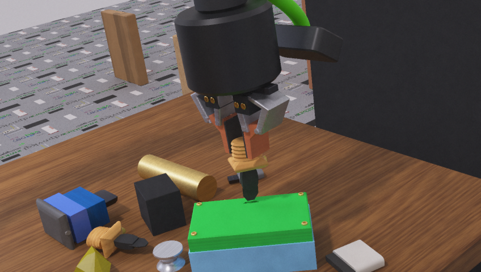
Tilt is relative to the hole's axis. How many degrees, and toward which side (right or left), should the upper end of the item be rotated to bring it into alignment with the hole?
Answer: 3° to the left

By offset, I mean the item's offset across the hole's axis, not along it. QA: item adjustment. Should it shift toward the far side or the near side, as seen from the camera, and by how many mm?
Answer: Far side, 3 mm
